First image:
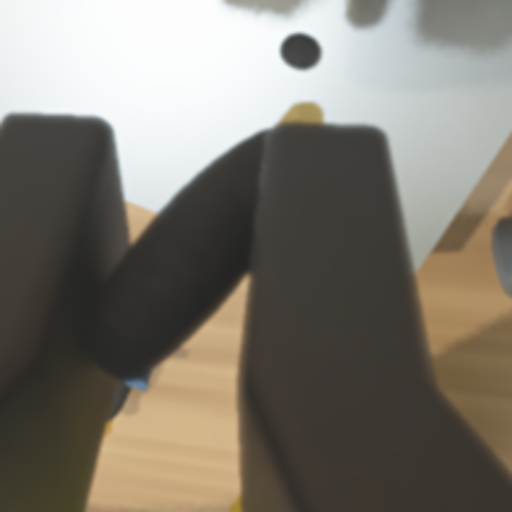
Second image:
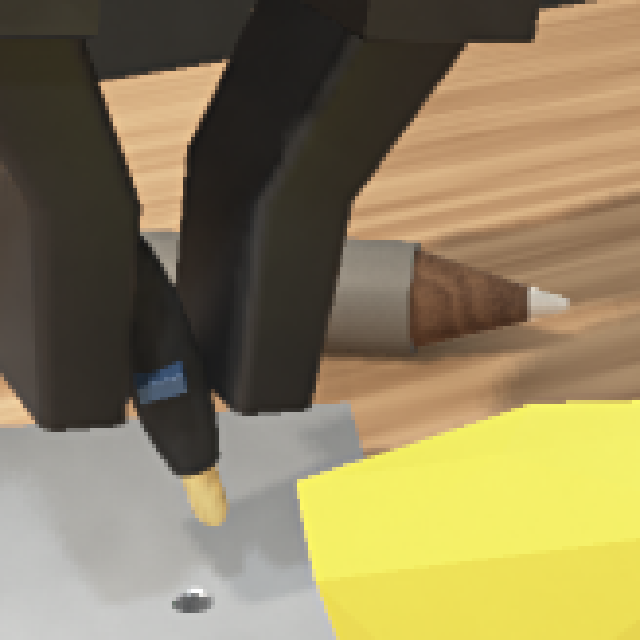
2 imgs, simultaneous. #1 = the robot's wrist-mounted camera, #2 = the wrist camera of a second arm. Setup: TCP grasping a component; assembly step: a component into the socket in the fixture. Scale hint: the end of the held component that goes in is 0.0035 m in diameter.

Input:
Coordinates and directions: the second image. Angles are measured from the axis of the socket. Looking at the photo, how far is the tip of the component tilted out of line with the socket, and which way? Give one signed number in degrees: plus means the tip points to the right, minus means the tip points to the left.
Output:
14.0°
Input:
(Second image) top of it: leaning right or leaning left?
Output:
left
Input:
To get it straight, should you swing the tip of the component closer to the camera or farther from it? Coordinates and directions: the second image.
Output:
closer
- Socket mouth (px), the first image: x=300, y=52
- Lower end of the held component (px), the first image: x=312, y=111
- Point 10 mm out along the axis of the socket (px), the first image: x=279, y=111
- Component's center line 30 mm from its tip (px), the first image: x=118, y=345
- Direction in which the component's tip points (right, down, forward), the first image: [0.48, -0.59, 0.65]
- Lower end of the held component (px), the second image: x=215, y=520
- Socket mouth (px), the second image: x=193, y=602
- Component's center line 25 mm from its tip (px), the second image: x=138, y=301
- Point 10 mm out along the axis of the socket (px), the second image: x=188, y=512
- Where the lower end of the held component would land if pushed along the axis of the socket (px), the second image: x=219, y=598
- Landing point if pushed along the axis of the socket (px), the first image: x=328, y=59
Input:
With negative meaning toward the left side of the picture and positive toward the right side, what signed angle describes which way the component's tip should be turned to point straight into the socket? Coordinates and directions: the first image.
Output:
-14.4°
